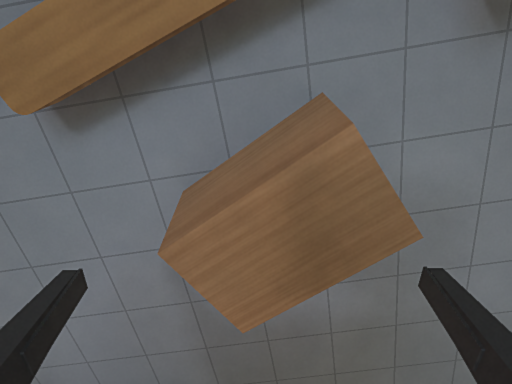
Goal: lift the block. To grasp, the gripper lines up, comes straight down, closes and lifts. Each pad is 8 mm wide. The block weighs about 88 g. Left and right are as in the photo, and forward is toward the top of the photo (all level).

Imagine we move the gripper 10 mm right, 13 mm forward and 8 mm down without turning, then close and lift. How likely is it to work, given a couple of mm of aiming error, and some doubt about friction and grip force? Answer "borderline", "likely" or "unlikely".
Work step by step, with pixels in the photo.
Open fingertips: (117, 230) and (447, 229)
Their height above the table: 38 mm
Way in: clear.
The fingers overlap it by 7 mm from their tips.
Width at the pads: 83 mm
Once gripped, the pads press on it about 15° from head-on.
Weight: about 88 g
Center of mass: (283, 210), 2 mm horizontally from the middle of where it's gripped
The pads can hold that.
Answer: likely
